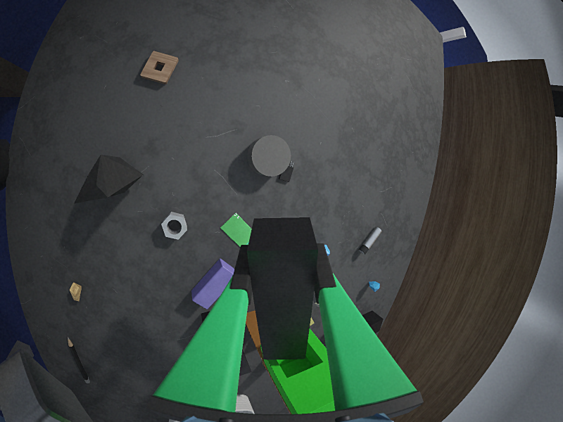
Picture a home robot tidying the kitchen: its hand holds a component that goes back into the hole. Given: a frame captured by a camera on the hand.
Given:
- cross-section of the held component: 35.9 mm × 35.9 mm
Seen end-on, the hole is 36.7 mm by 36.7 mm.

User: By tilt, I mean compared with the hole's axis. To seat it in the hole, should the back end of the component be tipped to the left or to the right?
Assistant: left
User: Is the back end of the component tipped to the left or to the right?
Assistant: right
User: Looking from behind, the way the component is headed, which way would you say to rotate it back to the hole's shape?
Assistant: Counterclockwise.
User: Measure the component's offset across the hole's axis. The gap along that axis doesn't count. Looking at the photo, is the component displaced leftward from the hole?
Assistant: Yes
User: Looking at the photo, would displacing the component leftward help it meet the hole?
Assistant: No
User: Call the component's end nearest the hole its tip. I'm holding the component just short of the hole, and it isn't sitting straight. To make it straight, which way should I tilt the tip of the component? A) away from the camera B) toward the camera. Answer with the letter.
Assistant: B
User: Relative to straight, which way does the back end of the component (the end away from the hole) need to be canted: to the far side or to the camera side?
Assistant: Far side
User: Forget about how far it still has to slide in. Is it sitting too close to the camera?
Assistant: No
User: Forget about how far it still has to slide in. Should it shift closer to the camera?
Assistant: Yes
